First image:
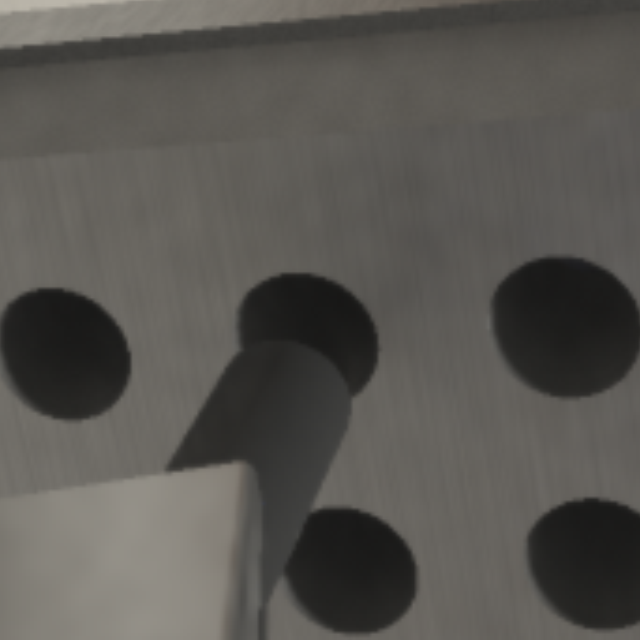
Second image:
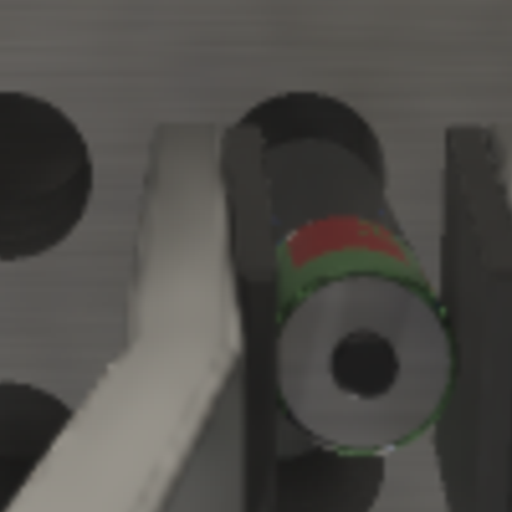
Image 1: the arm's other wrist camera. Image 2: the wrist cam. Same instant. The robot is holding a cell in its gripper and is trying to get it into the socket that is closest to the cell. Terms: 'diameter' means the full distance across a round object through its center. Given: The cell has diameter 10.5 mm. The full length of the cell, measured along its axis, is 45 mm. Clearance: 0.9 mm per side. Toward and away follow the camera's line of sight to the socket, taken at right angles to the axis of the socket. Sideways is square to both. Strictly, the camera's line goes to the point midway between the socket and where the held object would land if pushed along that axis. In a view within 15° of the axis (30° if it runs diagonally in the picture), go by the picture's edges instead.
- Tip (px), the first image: (286, 399)
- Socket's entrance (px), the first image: (304, 341)
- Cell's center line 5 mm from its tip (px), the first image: (270, 429)
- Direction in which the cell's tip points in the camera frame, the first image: [0.22, -0.34, 0.91]
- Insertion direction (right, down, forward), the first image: [0.22, -0.34, 0.91]
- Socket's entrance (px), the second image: (301, 176)
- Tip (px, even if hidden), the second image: (308, 213)
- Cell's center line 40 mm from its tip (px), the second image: (356, 345)
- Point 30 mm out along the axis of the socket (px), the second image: (333, 259)
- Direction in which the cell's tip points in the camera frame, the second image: [0.00, -0.08, 1.00]
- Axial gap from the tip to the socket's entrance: 9.9 mm
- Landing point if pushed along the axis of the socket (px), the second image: (298, 187)
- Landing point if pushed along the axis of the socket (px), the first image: (315, 343)
